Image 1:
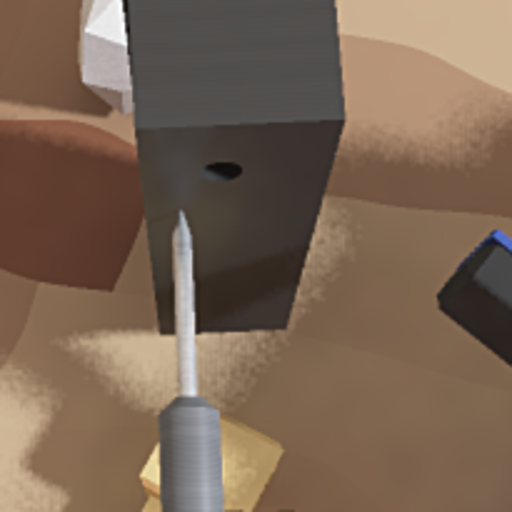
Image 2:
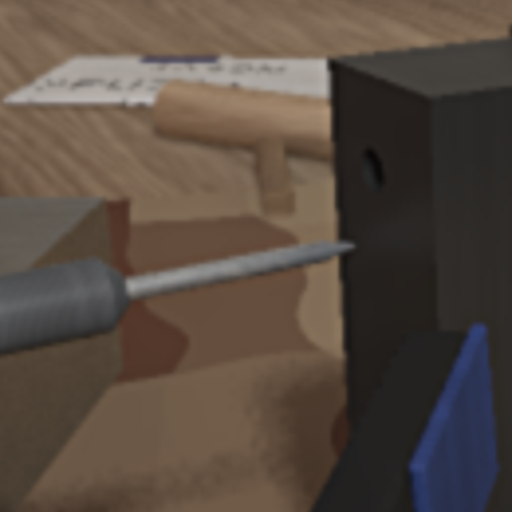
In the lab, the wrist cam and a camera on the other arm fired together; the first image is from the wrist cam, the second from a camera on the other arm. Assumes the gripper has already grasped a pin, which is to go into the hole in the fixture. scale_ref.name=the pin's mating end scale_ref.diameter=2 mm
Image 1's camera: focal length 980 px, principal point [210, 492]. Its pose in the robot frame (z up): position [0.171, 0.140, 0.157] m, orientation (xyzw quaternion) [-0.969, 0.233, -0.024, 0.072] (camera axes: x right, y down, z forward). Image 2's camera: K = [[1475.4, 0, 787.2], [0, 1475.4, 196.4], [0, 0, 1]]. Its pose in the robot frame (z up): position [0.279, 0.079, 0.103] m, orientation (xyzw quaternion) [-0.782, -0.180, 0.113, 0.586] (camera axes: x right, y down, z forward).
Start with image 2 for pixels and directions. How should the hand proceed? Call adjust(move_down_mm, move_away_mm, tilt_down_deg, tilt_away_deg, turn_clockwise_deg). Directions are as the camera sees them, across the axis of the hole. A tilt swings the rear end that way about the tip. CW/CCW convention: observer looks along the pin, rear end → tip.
adjust(-6.4, -6.6, 0, -1, 0)
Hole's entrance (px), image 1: [221, 171]
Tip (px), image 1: [180, 211]
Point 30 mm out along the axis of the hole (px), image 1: [240, 469]
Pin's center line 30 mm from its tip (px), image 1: [191, 487]
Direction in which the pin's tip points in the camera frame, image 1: [-0.04, -0.99, 0.15]
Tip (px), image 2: [354, 245]
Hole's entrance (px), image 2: [372, 170]
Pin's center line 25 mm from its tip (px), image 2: [68, 302]
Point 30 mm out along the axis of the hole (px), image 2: [9, 231]
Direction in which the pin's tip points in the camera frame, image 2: [0.76, -0.17, 0.63]
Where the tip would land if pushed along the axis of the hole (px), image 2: [355, 244]
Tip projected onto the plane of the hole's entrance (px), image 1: [180, 209]
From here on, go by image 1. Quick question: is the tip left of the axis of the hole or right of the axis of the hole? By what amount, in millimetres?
Left, 4.4 mm
